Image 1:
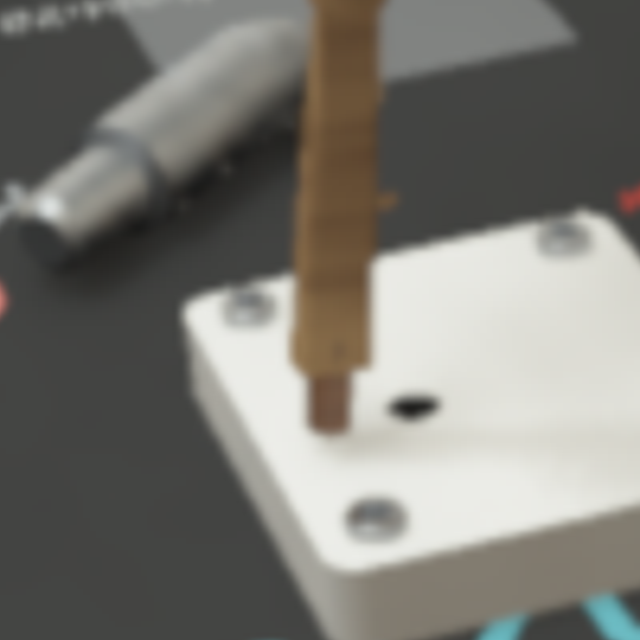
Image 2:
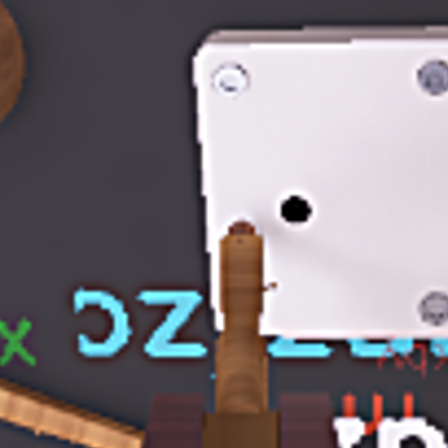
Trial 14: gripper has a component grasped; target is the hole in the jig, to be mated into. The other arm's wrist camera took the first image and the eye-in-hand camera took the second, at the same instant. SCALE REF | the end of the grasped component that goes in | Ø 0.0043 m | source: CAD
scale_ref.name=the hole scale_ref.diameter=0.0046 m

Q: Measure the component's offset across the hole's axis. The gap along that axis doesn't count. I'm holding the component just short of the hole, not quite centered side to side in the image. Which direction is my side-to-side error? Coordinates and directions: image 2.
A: Leftward.
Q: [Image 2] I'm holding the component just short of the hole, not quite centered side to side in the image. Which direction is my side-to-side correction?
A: Rightward.
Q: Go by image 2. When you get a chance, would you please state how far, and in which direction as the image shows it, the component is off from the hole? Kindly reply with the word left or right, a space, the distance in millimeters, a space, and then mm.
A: left 7.4 mm
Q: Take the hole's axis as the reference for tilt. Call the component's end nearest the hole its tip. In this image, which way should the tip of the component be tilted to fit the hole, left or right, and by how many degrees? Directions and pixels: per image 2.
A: Right, 7.1 degrees
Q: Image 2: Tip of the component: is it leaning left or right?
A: Left.
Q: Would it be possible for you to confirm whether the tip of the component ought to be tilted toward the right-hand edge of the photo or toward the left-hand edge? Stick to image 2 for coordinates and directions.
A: It ought to be tilted toward the right-hand edge.
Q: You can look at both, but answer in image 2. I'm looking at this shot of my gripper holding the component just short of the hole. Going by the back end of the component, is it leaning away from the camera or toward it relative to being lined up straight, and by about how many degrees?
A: Toward the camera, 2.0°
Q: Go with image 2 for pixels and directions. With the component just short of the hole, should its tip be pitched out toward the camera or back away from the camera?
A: Out toward the camera
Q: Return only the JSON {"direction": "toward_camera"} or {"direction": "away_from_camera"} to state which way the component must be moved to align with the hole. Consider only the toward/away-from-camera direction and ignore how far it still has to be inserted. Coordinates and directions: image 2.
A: {"direction": "toward_camera"}
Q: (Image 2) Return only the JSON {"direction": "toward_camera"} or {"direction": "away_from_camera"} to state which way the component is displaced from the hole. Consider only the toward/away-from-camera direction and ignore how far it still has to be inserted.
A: {"direction": "away_from_camera"}
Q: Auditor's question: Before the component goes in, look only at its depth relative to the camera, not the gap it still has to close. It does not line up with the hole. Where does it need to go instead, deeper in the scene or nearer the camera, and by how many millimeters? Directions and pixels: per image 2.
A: Nearer the camera, 5.4 mm
